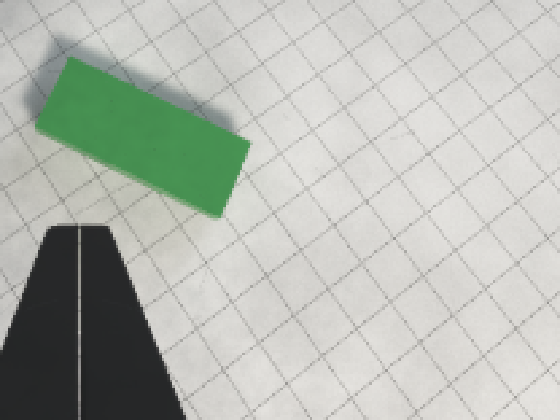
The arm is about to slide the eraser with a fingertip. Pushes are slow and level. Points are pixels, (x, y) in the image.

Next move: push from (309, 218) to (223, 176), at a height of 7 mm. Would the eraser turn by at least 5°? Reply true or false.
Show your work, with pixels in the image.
In the image, it goes mostly left.
The center of mass is at (141, 137).
The push's line passes through the center of mass.
Pushing left, through the center of mass, slides it with almost no turn.
Answer: false
